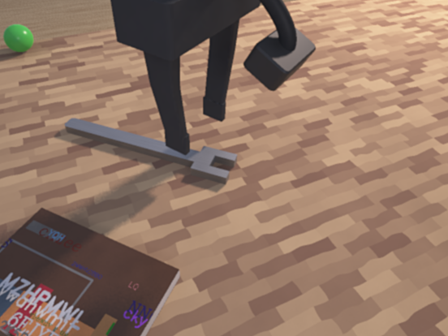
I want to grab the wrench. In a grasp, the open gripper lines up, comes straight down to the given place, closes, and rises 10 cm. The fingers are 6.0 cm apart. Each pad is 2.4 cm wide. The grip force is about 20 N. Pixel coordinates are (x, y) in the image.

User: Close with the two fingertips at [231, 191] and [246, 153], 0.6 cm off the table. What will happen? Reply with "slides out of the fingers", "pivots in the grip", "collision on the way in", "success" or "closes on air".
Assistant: pivots in the grip
